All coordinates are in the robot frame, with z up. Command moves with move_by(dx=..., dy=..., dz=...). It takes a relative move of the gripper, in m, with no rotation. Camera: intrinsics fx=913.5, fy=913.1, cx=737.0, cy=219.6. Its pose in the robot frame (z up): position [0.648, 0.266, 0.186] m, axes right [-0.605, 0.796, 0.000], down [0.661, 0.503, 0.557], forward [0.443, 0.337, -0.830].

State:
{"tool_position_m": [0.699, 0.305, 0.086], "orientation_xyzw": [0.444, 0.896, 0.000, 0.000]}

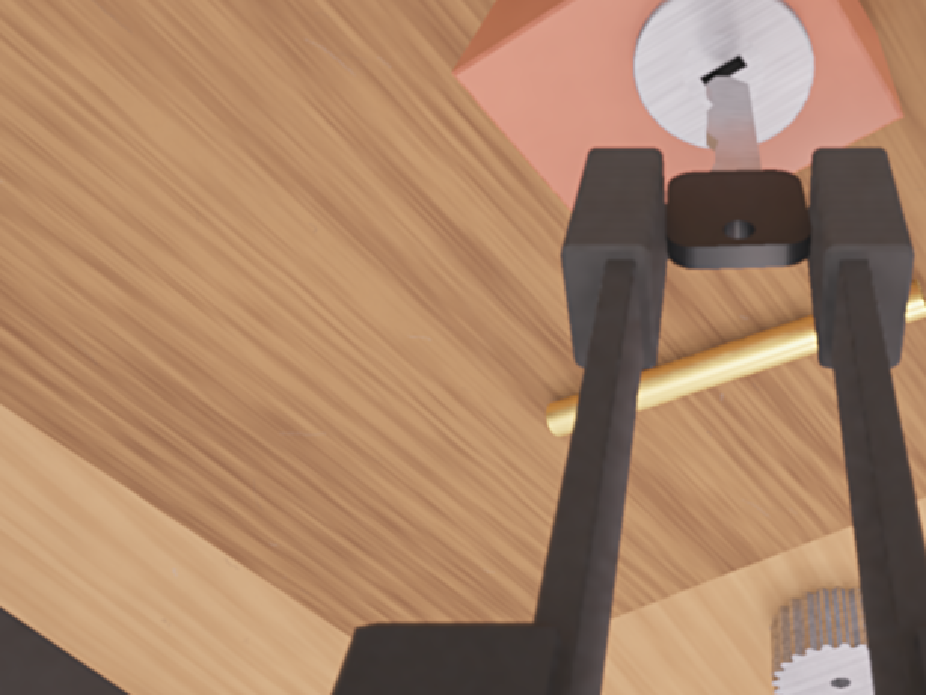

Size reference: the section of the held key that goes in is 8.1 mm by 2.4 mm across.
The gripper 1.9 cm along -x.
move_by(dx=-0.019, dy=0.000, dz=0.000)
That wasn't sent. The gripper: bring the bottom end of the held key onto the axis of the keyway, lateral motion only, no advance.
move_by(dx=0.000, dy=0.000, dz=0.000)
